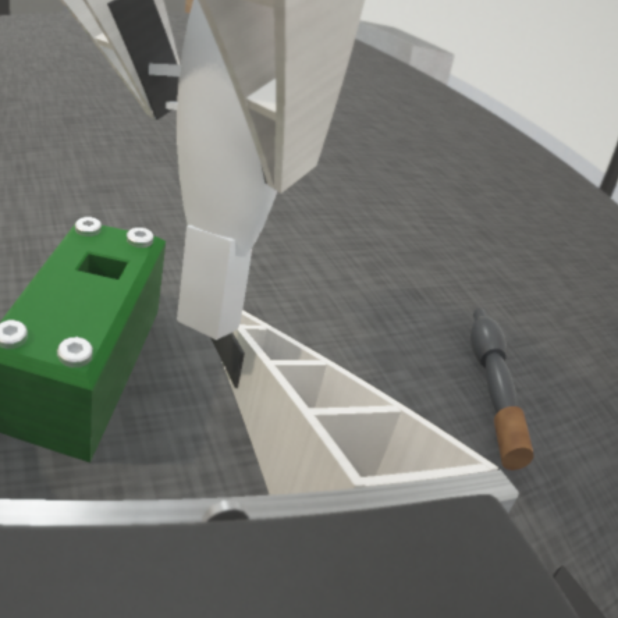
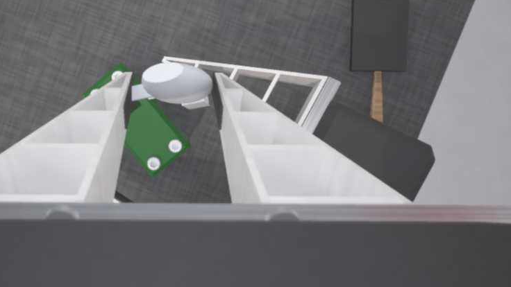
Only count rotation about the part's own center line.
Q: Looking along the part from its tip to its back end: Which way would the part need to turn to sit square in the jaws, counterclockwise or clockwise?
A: Counterclockwise

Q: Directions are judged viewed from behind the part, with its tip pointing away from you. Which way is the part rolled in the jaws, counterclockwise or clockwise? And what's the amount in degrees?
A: 10.1° counterclockwise

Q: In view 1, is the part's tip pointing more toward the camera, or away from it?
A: Away

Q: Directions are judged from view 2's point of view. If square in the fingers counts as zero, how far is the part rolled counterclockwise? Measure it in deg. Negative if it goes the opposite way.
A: 10.1
